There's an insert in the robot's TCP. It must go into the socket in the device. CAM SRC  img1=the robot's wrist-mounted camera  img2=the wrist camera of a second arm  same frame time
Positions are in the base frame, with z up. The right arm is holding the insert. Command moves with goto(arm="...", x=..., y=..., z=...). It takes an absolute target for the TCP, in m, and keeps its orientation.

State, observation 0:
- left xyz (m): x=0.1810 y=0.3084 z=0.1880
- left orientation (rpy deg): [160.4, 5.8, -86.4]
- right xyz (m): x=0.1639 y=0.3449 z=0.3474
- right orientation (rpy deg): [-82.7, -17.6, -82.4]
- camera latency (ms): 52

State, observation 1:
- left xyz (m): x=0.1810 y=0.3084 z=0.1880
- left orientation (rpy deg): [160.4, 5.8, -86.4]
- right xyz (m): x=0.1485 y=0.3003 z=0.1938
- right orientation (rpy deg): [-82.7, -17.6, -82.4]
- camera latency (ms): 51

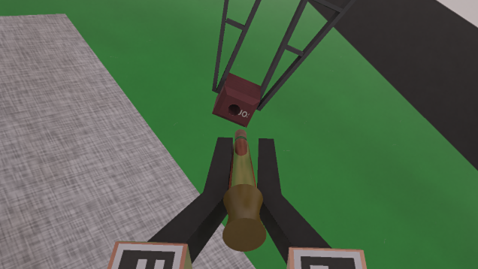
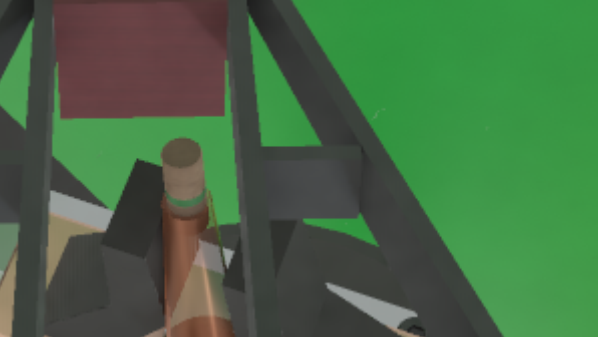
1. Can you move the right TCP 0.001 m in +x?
goto(arm="right", x=0.1495, y=0.3003, z=0.1938)
